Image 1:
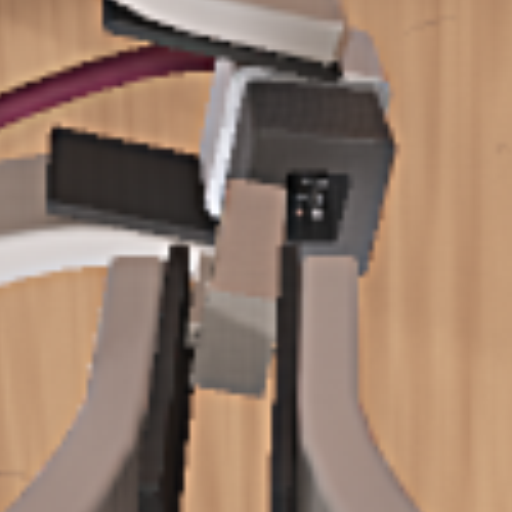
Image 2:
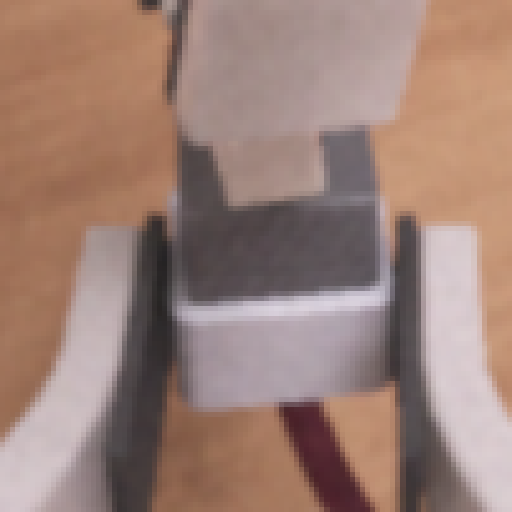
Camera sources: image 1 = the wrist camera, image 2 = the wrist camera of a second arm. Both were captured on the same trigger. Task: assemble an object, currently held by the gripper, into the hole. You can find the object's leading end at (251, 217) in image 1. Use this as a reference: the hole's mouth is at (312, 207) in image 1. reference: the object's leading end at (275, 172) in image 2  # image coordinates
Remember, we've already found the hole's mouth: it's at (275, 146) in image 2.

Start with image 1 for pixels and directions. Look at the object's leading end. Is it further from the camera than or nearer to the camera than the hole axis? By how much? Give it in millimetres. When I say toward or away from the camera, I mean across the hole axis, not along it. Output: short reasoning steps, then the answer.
Image 1: tip at (251, 217), hole at (312, 207)
Image 2: tip at (275, 172), hole at (275, 146)
Let g be the gap along the axis, d the offset away from image 1's camera, and s the offset to the right in image 1
s ≈ -6.7 mm
In image 1 it looks -0.6 mm out along the axis: 0.58 g + 0.82 d + 0.03 s = -0.6
In image 2 it looks -0.1 mm across the axis (right is positive): 0.92 d - 0.39 s = -0.1
Solving: g = 3.5 mm, d = -2.9 mm
Answer: Nearer, 2.9 mm

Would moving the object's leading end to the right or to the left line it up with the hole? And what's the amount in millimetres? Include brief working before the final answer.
Tip at (251, 217), hole at (312, 207)
Gap along the axis ≈ 3.4 mm
Pushed straight in, it lands at (248, 199)
Its miss has a component of 61.3 px to the left
Scale that way ≈ 9.18 px/mm
Offset = 61.3 / 9.18 = 6.7 mm
Answer: Right, 6.7 mm

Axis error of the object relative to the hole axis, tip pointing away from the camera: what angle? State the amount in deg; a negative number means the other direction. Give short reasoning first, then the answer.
Tip at (251, 217)
20 mm back along its center line: (239, 312)
If it were straight, that would be at (272, 338)
The difference has a component of 30.1 px nearer to the camera
At about 8.48 px/mm, that's 30.1 / 8.48 = 3.5 mm
Its back end leans asin(3.5 / 20) = 10° that way, so its tip points further from the camera
Answer: 10

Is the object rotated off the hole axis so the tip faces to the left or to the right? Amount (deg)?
Right, 7 degrees

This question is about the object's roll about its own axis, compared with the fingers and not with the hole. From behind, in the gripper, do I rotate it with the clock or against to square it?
against
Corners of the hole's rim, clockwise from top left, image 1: (288, 169), (352, 174), (336, 244), (273, 240)
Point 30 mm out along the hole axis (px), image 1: (356, 392)
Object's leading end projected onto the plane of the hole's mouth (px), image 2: (276, 200)
